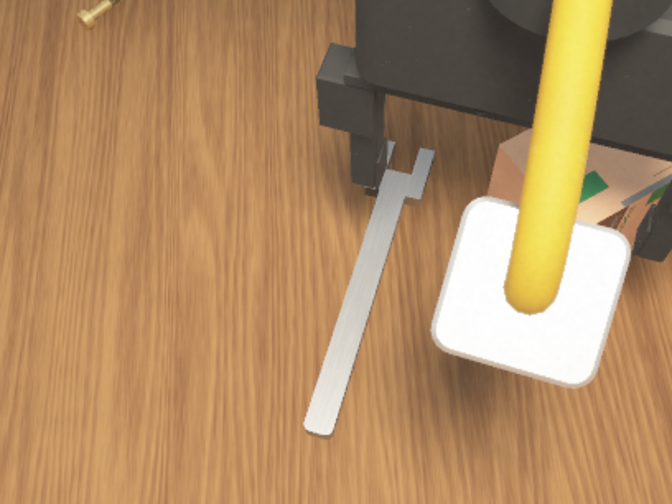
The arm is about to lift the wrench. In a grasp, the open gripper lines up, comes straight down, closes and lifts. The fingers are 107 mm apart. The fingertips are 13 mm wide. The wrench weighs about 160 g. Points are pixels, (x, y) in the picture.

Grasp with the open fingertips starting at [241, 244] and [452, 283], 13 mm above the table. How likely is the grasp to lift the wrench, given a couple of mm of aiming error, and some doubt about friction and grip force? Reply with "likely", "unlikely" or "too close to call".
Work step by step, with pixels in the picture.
Way in: clear.
Between the pads: nothing. They close 5 mm short of it.
Answer: unlikely
